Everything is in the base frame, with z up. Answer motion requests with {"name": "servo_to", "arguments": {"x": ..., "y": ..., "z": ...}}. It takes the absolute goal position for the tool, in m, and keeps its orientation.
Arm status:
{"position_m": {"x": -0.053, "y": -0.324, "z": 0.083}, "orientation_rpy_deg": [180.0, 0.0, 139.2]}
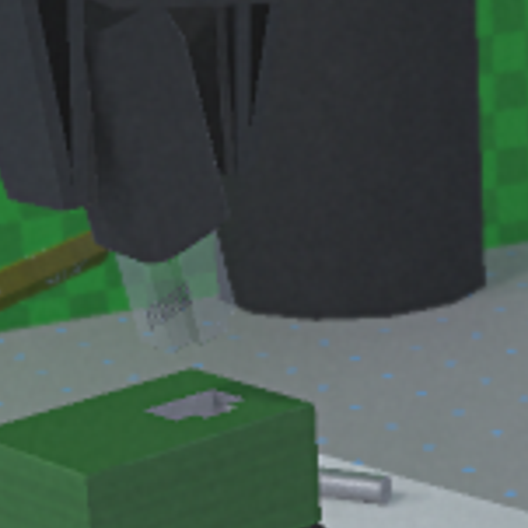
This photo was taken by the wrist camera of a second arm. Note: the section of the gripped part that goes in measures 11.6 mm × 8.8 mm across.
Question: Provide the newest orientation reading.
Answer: [180.0, 0.0, 139.2]
